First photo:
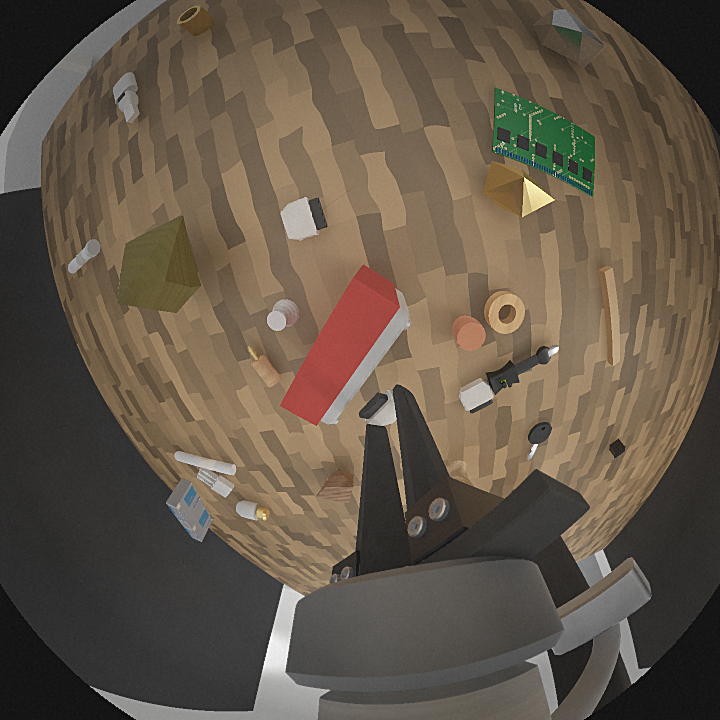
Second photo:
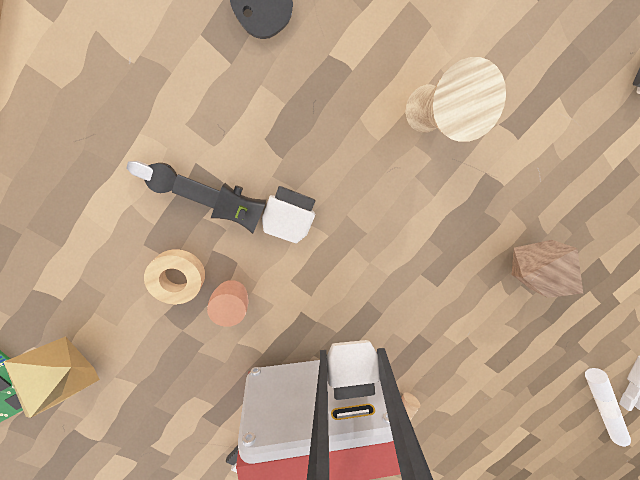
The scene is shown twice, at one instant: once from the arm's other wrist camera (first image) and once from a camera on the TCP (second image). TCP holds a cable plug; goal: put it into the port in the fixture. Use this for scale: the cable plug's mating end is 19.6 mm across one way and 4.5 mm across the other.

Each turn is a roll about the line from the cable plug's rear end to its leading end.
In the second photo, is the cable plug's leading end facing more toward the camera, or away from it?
away
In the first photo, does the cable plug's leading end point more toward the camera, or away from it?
toward
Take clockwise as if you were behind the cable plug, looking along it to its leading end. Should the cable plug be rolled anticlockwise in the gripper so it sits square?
no
